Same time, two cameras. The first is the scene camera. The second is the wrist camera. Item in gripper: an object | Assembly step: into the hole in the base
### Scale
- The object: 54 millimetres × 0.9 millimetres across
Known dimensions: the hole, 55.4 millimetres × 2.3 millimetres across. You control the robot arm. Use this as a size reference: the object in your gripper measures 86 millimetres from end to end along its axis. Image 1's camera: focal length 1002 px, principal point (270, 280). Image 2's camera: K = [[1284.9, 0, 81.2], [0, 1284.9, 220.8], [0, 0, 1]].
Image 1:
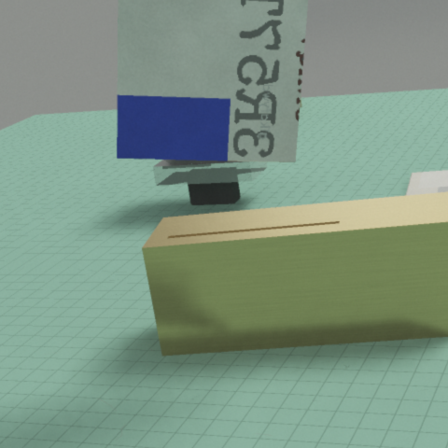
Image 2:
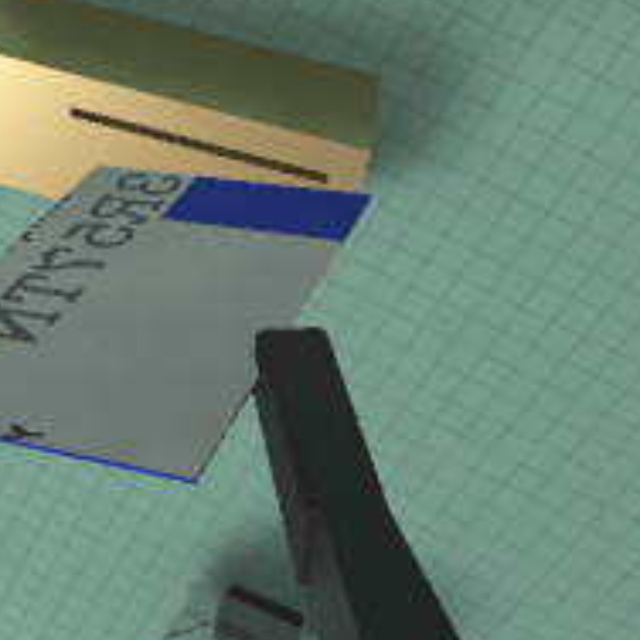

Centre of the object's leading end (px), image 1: (207, 160)
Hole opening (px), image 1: (252, 229)
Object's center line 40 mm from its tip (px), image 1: (213, 25)
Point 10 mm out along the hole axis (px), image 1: (248, 199)
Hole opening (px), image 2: (196, 144)
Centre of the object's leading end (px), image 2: (228, 180)
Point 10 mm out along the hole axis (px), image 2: (188, 167)
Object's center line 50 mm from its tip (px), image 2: (117, 311)
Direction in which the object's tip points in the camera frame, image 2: [0.44, -0.43, 0.79]
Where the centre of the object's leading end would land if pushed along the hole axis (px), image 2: (248, 121)
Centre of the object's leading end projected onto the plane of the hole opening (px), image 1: (220, 240)
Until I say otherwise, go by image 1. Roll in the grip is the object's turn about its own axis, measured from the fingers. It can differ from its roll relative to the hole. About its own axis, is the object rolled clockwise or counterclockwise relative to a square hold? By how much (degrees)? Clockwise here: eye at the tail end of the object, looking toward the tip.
Counterclockwise, 5°
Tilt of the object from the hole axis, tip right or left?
Left
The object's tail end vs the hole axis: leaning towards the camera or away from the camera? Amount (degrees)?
Towards, 2°
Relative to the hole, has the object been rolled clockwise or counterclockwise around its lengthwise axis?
Counterclockwise
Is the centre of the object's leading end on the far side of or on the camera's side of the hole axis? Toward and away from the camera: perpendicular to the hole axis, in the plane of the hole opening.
Camera's side
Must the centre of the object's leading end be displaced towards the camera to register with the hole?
No
